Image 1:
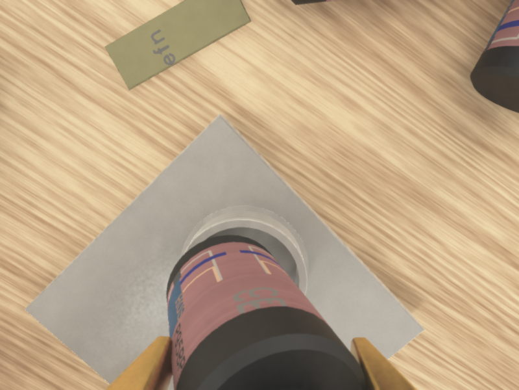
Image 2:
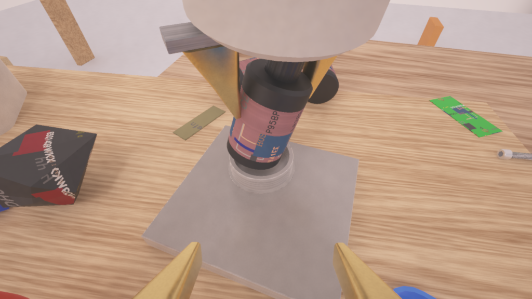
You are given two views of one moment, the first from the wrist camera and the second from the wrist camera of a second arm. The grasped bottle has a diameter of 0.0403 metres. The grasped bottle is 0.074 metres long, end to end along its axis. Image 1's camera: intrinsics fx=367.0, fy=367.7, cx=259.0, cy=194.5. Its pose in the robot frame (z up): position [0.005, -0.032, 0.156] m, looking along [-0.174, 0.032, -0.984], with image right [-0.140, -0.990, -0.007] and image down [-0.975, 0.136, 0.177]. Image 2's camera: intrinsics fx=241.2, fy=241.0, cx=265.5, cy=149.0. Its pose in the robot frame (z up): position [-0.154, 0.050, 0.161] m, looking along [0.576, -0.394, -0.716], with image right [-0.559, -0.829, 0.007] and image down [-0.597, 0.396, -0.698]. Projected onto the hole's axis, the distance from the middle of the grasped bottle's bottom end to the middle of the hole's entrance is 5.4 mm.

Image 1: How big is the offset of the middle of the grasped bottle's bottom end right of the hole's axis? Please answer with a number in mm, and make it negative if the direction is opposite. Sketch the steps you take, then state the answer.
Leading end at x=224, y=287, hole at x=242, y=282
Gap along the axis ≈ 5.4 mm
Pushed straight in, it lands at x=226, y=280
Its miss has a component of 16.3 px left
Scale that way ≈ 2.71 px/mm
Offset = 16.3 / 2.71 = 6.0 mm
So: -6.0
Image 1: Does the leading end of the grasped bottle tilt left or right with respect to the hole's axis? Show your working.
Leading end at x=224, y=287
30 mm back along its center line: x=244, y=336
If it were straight, that would be at x=213, y=333
The difference has a component of 31.5 px right
At about 3.62 px/mm, that's 31.5 / 3.62 = 8.7 mm
Its back end leans asin(8.7 / 30) = 17° that way, so its leading end points left
So: left
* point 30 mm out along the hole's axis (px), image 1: x=236, y=325
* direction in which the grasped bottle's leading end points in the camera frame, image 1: [-0.28, -0.23, 0.93]
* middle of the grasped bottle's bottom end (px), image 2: x=253, y=150
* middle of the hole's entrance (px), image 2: x=261, y=153
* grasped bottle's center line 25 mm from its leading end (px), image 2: x=263, y=124
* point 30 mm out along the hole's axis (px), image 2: x=261, y=123
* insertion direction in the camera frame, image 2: [-0.01, 0.70, 0.72]
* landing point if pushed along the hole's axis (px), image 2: x=253, y=155
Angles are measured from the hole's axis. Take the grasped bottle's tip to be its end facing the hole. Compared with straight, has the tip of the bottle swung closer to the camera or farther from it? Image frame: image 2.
closer
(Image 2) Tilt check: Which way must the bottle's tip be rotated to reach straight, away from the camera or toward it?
The tip must be rotated 3° away from the camera.
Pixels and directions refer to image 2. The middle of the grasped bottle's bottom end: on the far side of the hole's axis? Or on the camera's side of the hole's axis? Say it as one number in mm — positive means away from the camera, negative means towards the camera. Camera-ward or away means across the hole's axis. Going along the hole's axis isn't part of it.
-1.8
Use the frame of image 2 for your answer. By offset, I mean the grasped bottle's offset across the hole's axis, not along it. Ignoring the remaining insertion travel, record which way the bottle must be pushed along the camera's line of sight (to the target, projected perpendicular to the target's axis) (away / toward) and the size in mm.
Away, 1.8 mm
